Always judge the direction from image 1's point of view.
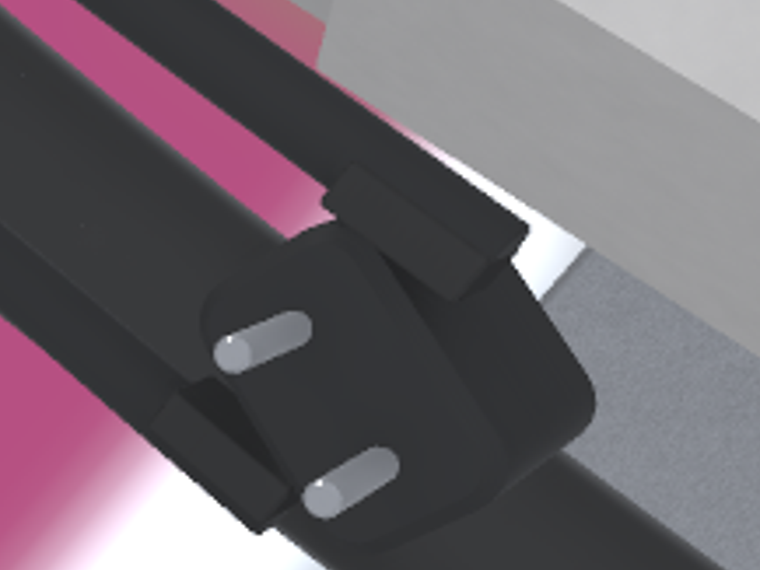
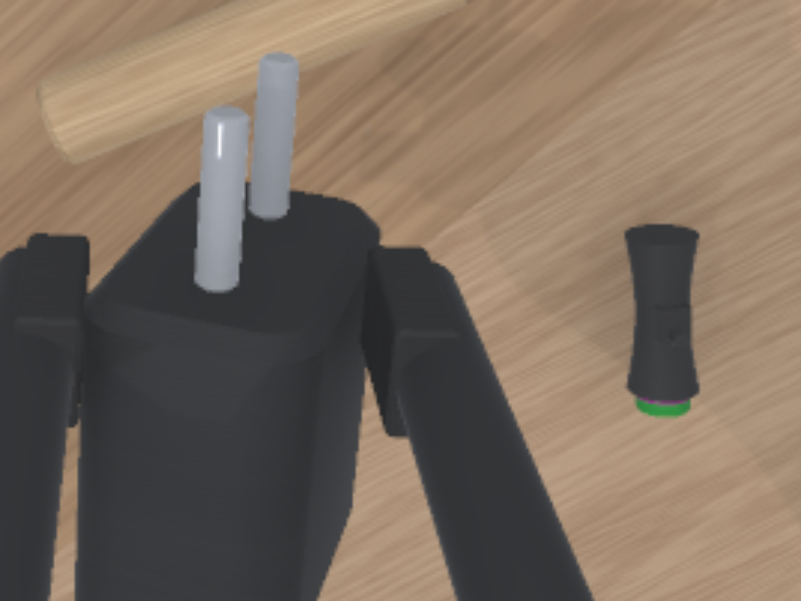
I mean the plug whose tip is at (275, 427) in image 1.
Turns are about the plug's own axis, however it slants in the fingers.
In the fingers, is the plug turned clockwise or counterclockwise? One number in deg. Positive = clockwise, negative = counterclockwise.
20.0
